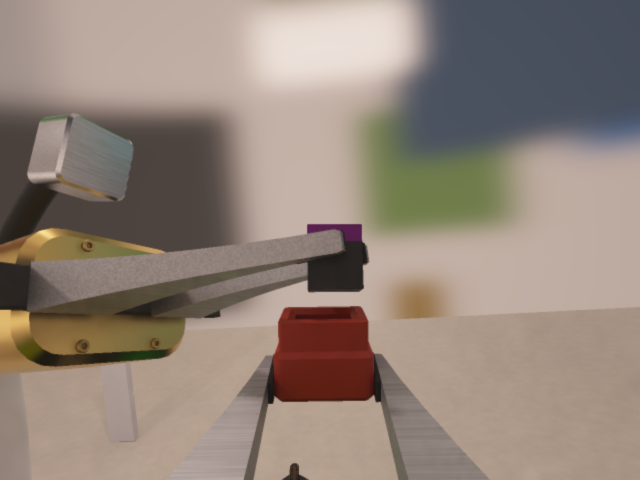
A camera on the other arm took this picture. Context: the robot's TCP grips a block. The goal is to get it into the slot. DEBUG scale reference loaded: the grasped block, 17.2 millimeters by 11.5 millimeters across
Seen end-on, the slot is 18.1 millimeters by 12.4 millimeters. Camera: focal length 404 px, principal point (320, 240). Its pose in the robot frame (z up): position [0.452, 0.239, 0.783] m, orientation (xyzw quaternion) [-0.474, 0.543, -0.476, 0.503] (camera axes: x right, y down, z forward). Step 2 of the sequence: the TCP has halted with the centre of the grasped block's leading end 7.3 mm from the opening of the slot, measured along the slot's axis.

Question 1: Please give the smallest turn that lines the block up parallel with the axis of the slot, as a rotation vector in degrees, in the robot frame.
[-1, -14, -1]
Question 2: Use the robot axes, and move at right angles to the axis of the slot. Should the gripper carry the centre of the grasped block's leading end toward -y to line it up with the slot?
No
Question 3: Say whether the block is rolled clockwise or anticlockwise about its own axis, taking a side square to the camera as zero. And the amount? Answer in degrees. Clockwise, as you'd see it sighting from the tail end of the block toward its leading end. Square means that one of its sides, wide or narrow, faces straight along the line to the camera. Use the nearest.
3 degrees anticlockwise
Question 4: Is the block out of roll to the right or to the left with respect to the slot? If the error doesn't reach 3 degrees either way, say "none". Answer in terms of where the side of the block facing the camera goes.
none
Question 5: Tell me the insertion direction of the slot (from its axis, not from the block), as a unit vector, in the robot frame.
[0.01, 0.08, -1.00]
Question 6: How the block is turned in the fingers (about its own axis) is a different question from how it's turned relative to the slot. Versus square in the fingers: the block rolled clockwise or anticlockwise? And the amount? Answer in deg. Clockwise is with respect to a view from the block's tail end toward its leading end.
27 degrees anticlockwise
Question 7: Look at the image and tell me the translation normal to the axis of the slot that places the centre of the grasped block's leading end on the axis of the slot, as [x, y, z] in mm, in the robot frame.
[0.4, 3.8, 0.3]
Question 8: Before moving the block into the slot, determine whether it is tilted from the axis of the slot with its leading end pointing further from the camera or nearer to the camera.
Nearer
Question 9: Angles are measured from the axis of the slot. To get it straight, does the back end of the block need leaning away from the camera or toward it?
Toward the camera
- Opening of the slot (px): (323, 313)
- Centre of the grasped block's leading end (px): (334, 290)
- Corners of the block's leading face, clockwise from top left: (307, 289), (363, 288), (359, 291), (308, 292)
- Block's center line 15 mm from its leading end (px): (333, 244)
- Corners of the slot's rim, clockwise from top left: (295, 309), (349, 308), (352, 317), (293, 318)
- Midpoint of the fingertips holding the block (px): (355, 247)
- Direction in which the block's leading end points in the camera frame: [0.01, 0.98, -0.20]
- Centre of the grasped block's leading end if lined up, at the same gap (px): (322, 290)
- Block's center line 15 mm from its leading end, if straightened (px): (334, 243)
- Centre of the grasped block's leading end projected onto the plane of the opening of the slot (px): (335, 313)
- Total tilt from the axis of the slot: 14 degrees
